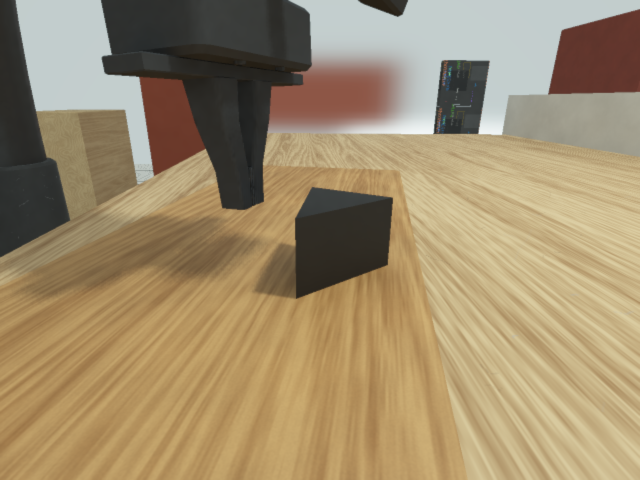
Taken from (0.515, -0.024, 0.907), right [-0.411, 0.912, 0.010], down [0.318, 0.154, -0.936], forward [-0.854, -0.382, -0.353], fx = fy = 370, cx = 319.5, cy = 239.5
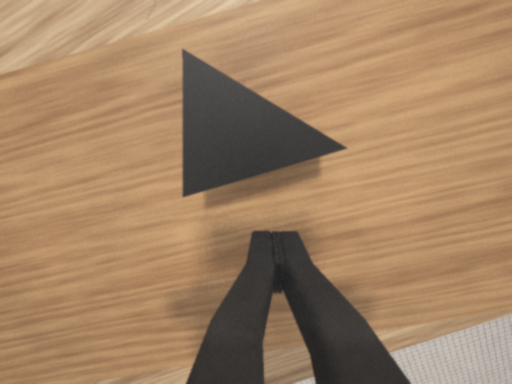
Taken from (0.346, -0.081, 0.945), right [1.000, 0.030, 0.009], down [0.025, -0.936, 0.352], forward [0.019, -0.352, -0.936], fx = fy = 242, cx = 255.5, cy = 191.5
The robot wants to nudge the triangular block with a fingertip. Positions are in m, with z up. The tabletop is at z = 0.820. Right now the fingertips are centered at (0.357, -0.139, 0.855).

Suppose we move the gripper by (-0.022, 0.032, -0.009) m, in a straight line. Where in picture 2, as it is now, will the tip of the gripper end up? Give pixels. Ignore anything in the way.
(224, 167)

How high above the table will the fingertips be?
0.026 m

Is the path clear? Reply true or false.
false

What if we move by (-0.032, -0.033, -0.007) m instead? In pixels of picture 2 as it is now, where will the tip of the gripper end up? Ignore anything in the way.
(206, 291)

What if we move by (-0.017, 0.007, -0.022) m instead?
(239, 208)
